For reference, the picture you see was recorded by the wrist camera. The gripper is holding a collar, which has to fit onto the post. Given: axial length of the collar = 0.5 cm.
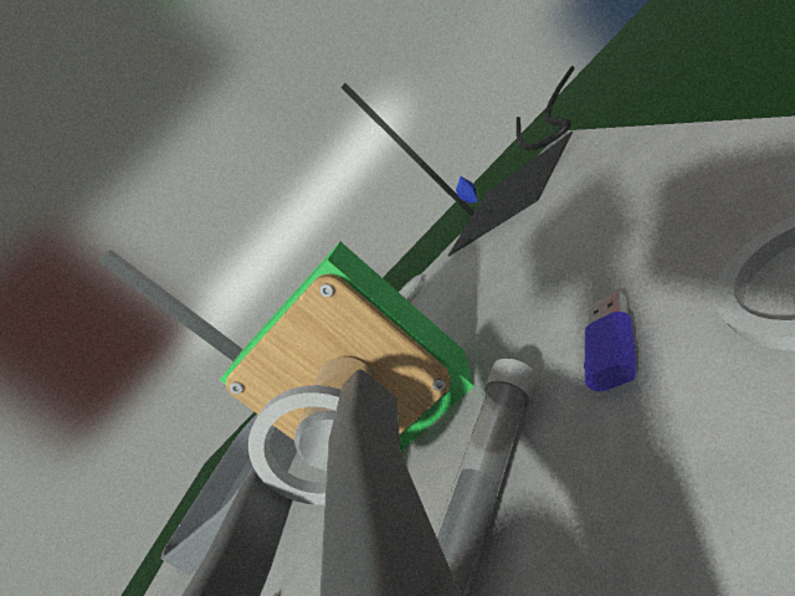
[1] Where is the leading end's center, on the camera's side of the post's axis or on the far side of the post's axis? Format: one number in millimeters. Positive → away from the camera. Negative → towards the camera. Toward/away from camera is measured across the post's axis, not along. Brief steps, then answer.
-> Leading end at (319, 442), post at (330, 445)
Gap along the axis ≈ 0.2 mm
Pushed straight on, it lands at (319, 441)
Its miss has a component of 1.7 px towards the camera
Scale that way ≈ 2.59 px/mm
Offset = 1.7 / 2.59 = 0.7 mm
Answer: -0.7
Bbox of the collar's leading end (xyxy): [253, 384, 384, 493]
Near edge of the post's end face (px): (337, 420)
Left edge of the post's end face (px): (299, 438)
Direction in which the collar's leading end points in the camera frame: [-0.01, -0.33, 0.94]
